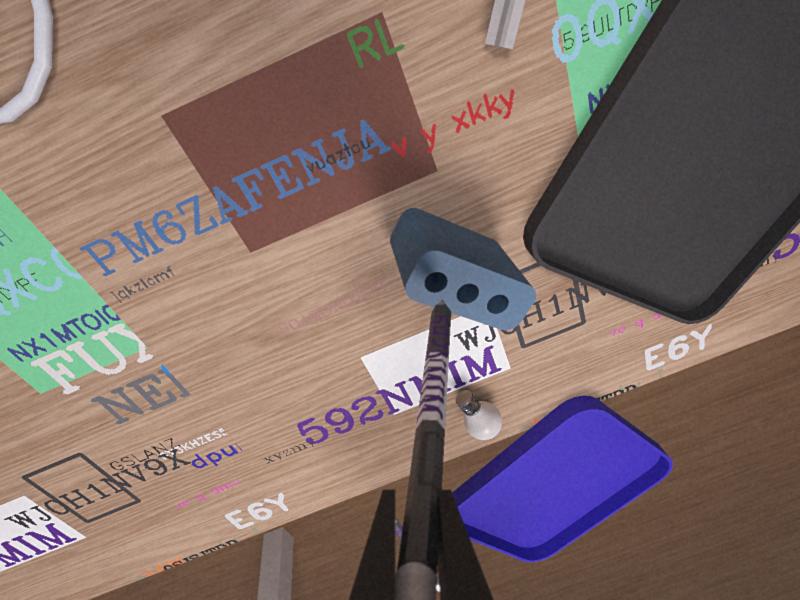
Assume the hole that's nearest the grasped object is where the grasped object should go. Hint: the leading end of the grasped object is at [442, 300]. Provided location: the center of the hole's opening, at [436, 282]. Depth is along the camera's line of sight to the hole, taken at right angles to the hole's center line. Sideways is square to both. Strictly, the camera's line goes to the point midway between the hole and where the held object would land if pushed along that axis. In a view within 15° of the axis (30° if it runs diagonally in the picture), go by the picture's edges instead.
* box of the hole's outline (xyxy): [424, 271, 447, 292]
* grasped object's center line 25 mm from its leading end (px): [439, 331]
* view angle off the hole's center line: 32 degrees
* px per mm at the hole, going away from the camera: 2.0
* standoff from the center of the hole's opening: 0.76 cm
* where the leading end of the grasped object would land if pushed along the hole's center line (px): [438, 291]
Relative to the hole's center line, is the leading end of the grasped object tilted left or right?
right
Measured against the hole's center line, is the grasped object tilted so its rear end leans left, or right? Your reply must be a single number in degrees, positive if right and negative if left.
-13
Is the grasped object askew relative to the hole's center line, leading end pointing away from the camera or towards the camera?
away
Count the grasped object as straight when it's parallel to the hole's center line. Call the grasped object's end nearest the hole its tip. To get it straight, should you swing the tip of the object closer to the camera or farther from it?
closer
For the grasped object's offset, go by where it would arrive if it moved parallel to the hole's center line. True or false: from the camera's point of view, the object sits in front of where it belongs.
False
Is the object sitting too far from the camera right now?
Yes
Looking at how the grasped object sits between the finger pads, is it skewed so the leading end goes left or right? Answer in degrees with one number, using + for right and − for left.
7
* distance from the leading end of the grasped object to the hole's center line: 0.49 cm
